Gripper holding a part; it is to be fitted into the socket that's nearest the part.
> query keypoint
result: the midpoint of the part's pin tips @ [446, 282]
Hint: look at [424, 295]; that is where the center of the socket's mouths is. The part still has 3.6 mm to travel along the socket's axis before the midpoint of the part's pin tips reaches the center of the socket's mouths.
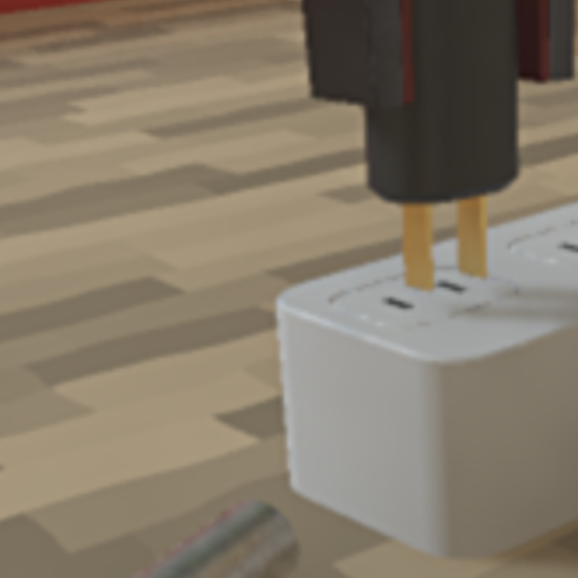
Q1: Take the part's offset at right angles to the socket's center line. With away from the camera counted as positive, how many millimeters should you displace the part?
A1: 4 mm
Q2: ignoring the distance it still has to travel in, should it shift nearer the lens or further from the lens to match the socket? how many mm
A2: further from the lens, 4 mm
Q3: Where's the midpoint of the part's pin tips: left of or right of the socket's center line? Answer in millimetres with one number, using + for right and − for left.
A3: 4
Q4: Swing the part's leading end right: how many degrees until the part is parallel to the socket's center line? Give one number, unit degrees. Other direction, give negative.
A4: 1
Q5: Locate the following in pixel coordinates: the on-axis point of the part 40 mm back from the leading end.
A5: [440, 56]
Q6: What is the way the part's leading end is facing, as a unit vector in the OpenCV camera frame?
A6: [0.01, 0.96, 0.28]
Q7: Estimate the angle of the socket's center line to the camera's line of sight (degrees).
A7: 72 degrees
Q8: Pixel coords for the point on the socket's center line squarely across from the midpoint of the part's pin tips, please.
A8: [423, 276]
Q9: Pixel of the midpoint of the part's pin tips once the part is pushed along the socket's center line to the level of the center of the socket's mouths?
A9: [447, 301]
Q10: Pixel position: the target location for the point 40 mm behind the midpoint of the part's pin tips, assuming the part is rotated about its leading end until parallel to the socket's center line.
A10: [435, 59]
